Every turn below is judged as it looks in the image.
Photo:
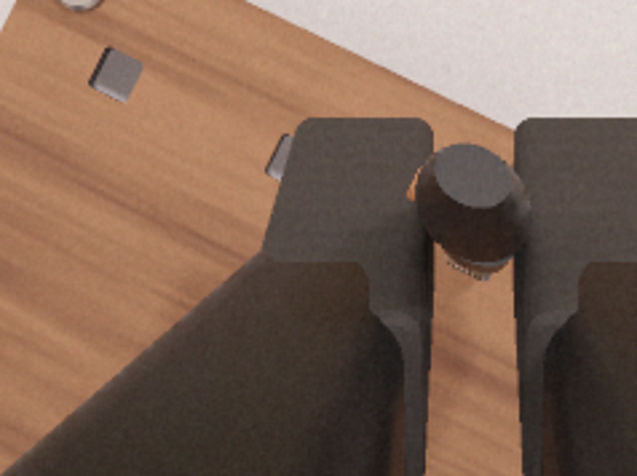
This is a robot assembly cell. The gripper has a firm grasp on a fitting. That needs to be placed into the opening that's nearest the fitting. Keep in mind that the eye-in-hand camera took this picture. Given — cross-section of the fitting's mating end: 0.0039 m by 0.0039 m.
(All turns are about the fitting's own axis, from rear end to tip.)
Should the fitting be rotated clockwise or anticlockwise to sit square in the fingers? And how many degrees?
anticlockwise, 26°
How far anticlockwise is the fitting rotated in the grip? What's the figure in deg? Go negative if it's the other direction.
-26
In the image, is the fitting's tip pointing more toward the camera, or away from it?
away
